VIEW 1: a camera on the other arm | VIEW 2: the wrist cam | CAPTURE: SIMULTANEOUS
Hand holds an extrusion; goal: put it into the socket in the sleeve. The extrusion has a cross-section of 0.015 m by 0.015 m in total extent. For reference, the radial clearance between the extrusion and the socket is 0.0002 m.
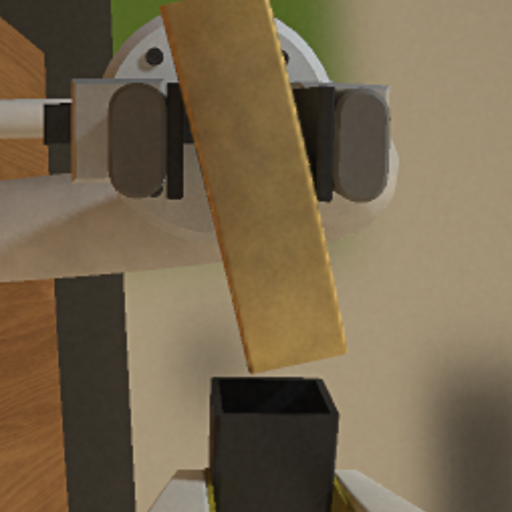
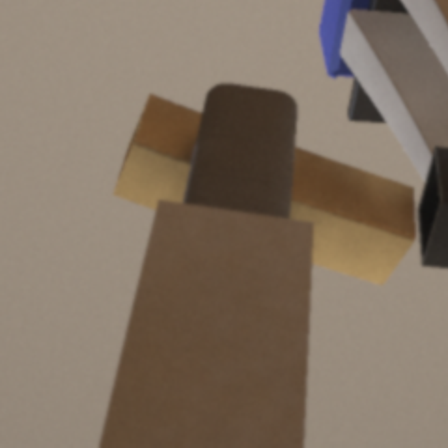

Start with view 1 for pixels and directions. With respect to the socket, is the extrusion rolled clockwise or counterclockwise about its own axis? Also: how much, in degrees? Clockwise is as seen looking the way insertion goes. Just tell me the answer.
Clockwise, 4 degrees
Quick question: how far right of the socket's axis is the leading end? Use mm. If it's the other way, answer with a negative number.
+3
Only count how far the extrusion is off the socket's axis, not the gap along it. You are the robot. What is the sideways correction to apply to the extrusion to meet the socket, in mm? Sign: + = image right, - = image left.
-3 mm
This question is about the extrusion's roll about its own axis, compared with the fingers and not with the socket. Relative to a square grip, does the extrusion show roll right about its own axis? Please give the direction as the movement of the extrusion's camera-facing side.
No
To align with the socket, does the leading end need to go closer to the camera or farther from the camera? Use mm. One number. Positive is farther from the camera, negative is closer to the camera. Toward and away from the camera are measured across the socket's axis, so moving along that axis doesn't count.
-6
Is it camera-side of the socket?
No.
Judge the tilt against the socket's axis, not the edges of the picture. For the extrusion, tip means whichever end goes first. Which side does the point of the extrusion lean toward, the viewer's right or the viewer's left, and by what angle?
The viewer's right, 14°
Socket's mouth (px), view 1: (271, 395)
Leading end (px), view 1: (295, 349)
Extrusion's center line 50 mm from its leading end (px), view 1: (220, 26)
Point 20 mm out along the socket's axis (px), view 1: (277, 263)
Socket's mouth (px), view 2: (428, 205)
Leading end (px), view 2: (397, 236)
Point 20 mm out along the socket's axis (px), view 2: (328, 193)
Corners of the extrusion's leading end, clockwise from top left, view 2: (414, 184), (416, 239), (381, 287), (381, 233)
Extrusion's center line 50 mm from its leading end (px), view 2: (152, 151)
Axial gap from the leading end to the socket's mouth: 6 mm
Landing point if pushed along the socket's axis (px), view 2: (426, 239)
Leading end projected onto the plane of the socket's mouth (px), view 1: (293, 384)
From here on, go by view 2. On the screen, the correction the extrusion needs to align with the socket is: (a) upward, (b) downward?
(a) upward
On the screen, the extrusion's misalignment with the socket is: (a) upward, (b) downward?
(b) downward
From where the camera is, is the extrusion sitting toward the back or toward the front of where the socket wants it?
front
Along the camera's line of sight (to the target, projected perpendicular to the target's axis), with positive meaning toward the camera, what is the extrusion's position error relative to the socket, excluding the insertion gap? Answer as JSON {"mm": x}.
{"mm": 2}
